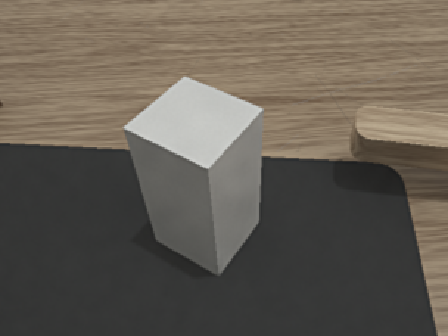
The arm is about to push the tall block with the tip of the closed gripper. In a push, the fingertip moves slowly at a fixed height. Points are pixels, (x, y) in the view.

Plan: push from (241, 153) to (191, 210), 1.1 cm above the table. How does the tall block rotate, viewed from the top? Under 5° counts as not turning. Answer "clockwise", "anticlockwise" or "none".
anticlockwise
